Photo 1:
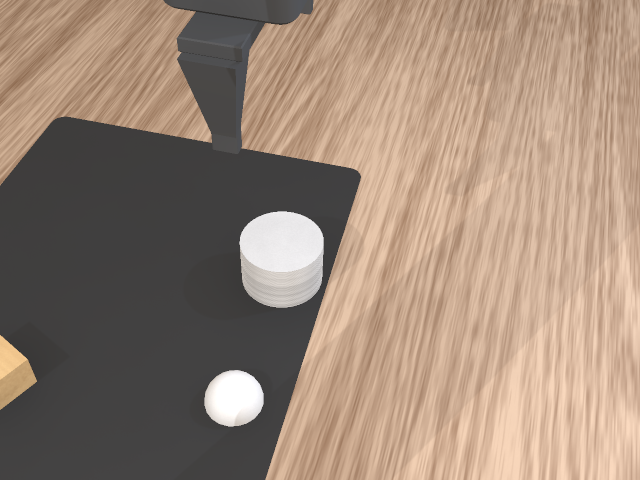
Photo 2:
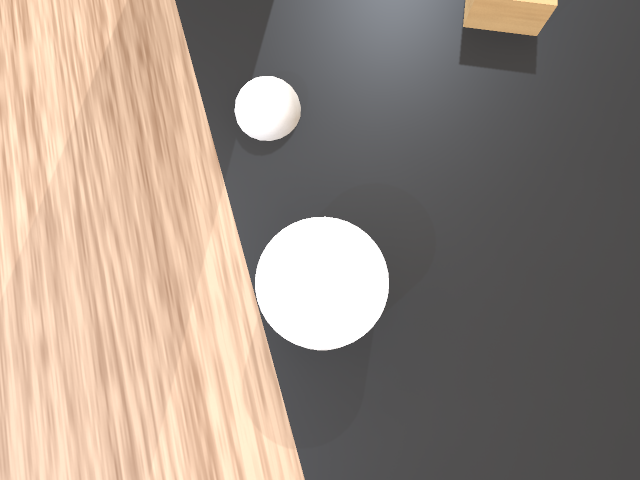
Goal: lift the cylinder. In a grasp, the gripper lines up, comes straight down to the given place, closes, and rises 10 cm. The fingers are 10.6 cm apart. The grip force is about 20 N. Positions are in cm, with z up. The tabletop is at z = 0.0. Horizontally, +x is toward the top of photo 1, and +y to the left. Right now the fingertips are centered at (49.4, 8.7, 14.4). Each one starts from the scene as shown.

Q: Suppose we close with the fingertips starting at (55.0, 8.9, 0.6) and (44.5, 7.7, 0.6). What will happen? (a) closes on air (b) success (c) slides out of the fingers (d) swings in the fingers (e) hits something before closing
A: b

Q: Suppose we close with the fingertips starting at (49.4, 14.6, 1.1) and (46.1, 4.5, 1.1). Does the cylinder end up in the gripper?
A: No.

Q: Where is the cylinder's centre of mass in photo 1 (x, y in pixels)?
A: (282, 258)

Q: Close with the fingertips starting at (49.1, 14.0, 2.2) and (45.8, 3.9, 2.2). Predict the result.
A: A finger catches its edge, and pushes it aside.

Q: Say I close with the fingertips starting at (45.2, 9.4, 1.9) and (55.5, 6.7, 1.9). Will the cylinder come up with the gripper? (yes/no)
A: yes

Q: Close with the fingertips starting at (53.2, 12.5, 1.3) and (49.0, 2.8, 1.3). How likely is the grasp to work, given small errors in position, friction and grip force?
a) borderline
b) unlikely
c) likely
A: a

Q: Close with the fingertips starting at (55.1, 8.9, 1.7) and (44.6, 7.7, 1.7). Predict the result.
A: It's held firmly, and lifts cleanly.

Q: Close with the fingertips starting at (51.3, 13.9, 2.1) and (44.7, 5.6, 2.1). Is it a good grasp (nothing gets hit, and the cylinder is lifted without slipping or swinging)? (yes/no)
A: no

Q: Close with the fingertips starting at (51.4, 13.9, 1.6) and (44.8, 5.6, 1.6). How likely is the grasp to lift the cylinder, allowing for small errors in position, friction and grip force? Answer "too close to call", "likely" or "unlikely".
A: unlikely
